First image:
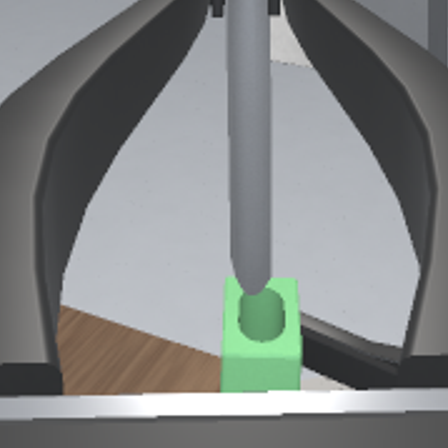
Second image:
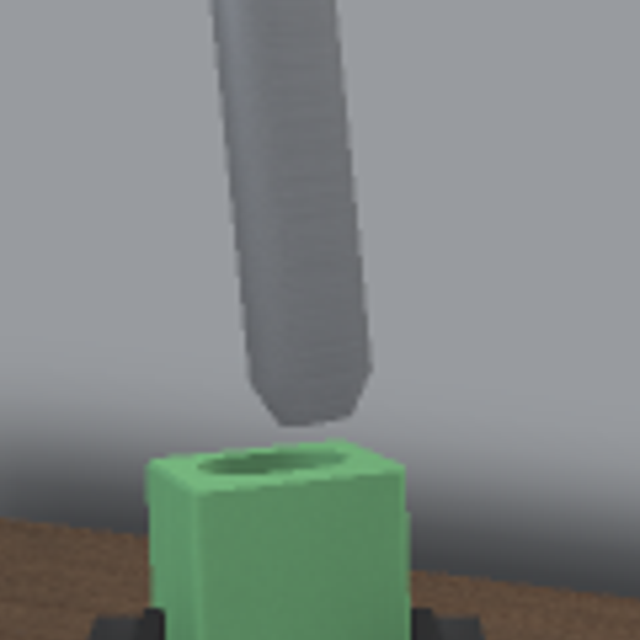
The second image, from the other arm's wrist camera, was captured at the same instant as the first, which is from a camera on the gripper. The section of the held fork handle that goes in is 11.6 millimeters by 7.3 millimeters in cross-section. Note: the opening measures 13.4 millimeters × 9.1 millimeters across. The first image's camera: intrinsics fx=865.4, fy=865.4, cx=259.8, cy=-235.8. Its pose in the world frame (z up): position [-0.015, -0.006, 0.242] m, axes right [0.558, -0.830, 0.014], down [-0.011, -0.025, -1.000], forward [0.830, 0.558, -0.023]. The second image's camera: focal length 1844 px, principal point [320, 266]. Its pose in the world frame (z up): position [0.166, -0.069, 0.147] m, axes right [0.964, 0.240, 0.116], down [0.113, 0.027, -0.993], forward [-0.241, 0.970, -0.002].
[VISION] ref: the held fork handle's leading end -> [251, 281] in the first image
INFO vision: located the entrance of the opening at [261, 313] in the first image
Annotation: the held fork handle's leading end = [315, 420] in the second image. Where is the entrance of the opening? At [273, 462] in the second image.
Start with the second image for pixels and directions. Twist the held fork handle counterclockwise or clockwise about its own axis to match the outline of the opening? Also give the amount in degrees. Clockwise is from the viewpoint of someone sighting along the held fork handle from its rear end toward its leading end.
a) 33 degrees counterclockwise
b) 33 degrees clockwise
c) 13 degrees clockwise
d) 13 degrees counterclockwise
c
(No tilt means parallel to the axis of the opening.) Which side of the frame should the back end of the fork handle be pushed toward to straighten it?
Right
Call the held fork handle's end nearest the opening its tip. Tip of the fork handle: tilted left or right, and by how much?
Right by 4°
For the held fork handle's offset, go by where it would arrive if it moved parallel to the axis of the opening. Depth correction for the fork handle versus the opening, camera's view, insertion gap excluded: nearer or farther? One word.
nearer
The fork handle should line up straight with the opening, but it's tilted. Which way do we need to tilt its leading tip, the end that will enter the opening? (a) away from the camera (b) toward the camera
a
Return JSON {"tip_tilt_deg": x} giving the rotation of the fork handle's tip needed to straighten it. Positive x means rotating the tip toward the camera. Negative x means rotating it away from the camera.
{"tip_tilt_deg": -2}
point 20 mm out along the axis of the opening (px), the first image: [265, 224]
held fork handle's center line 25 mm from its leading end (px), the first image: [249, 174]
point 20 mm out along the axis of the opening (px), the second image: [264, 233]
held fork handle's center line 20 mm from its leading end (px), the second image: [293, 196]
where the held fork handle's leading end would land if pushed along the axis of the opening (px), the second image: [316, 452]
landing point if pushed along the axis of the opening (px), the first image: [250, 293]
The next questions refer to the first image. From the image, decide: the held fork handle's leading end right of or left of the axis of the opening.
left
